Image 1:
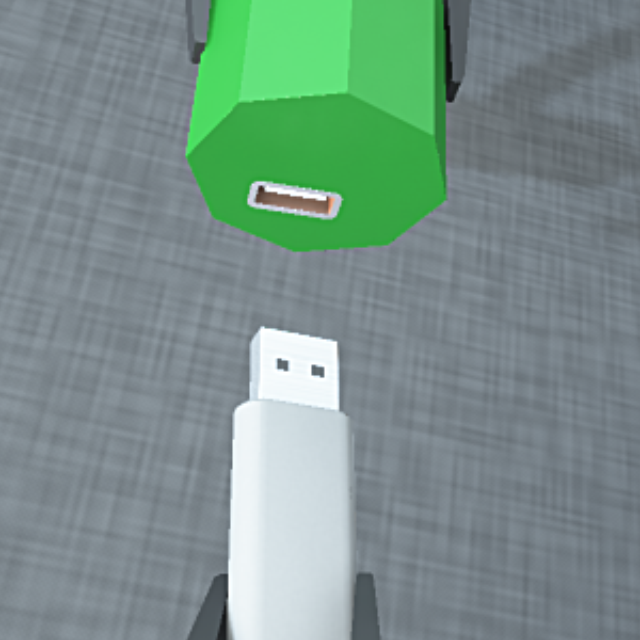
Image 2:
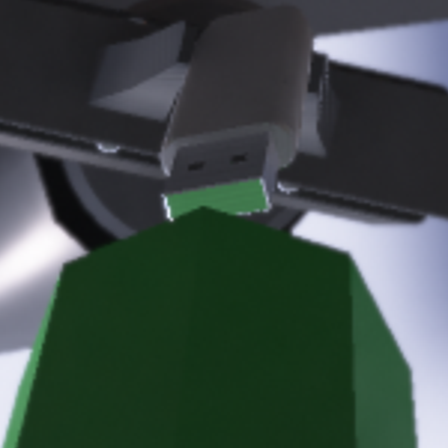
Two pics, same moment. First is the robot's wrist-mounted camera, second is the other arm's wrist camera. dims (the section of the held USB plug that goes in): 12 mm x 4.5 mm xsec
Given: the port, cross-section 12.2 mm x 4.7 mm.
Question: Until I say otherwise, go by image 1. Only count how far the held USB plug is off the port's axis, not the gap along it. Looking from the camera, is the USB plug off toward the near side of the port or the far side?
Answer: Far side

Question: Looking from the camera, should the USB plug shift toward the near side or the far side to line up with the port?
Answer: Near side

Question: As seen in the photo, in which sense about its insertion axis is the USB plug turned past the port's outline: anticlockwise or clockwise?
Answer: clockwise

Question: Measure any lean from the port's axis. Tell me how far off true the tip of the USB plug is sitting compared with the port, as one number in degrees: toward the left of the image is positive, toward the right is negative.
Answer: 4°

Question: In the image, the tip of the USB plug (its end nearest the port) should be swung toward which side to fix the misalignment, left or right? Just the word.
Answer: right

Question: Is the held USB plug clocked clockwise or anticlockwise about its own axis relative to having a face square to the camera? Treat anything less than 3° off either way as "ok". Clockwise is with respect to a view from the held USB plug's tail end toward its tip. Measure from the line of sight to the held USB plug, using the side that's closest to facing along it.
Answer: clockwise

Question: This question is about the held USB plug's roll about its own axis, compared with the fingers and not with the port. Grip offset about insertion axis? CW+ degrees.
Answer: +27°

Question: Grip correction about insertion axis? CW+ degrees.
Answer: -27°

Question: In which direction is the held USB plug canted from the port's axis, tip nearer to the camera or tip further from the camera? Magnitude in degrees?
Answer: nearer, 1°
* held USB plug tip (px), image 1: (294, 340)
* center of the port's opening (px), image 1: (294, 200)
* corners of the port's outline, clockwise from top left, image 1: (258, 185), (335, 197), (329, 214), (254, 202)
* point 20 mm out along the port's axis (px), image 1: (285, 307)
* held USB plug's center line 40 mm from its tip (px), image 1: (293, 614)
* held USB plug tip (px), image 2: (216, 202)
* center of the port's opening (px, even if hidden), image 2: (186, 327)
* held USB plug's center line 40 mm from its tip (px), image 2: (250, 58)
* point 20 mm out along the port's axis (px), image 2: (199, 228)
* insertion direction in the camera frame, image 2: [0.04, 0.37, -0.93]
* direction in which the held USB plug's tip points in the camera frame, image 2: [-0.03, 0.37, -0.93]
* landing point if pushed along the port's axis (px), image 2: (203, 323)
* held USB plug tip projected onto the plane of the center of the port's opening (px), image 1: (305, 203)

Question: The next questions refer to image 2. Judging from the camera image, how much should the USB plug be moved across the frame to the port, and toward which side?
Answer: 1.7 mm toward the left

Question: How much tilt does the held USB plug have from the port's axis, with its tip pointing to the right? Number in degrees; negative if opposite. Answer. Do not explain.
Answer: -4

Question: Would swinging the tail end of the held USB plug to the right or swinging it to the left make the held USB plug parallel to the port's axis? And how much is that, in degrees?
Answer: left, 4°

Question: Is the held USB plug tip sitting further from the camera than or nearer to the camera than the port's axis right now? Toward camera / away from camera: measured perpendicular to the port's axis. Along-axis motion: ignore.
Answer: nearer

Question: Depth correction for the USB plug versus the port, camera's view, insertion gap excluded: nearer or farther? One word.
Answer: farther
